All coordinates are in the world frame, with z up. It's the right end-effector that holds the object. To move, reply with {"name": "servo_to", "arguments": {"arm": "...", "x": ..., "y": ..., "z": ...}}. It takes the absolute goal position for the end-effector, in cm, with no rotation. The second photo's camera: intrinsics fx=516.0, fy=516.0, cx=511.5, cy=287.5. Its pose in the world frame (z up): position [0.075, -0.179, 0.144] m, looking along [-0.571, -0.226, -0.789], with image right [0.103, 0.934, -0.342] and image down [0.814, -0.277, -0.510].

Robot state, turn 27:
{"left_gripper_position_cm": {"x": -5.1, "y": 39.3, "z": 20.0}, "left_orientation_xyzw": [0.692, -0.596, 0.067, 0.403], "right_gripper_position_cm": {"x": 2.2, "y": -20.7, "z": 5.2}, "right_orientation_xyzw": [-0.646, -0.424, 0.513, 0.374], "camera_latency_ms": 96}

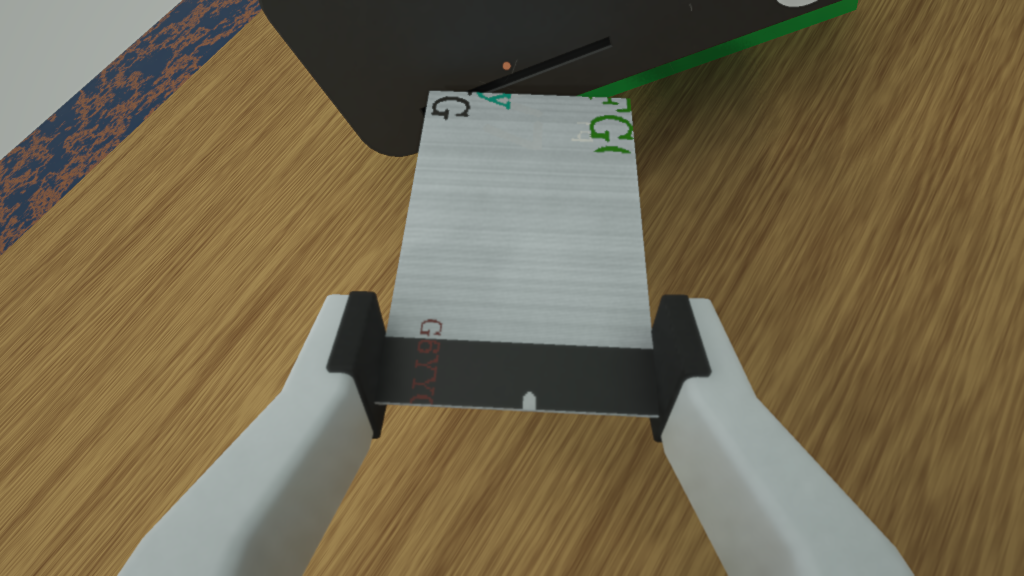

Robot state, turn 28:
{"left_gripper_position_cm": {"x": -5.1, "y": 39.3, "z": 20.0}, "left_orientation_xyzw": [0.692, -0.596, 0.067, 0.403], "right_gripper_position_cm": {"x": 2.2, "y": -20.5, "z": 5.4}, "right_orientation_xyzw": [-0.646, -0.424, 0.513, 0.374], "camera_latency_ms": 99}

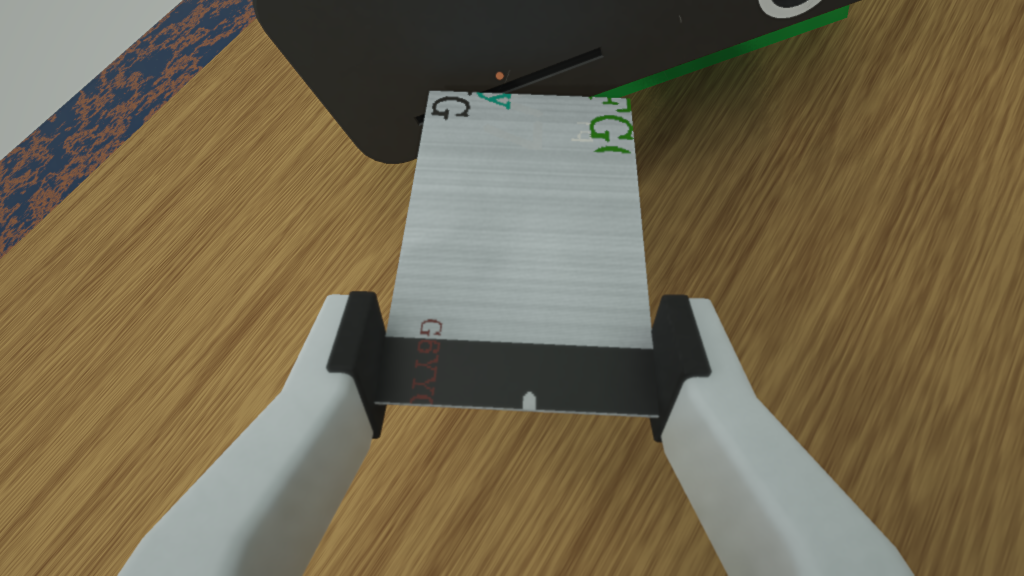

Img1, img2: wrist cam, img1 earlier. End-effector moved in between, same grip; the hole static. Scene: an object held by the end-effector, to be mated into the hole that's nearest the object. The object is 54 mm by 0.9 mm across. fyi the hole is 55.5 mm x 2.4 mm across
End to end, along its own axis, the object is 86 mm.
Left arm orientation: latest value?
[0.692, -0.596, 0.067, 0.403]
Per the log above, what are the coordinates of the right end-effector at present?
{"x": 2.2, "y": -20.5, "z": 5.4}
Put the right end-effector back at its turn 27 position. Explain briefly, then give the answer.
Now at {"x": 2.2, "y": -20.5, "z": 5.4}
Move by {"x": 0.0, "y": -0.2, "z": -0.2}
x: 2.2 + 0.0 = 2.2
y: -20.5 - 0.2 = -20.7
z: 5.4 - 0.2 = 5.2
=> {"name": "servo_to", "arguments": {"arm": "right", "x": 2.2, "y": -20.7, "z": 5.2}}
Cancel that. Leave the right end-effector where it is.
{"name": "servo_to", "arguments": {"arm": "right", "x": 2.2, "y": -20.5, "z": 5.4}}
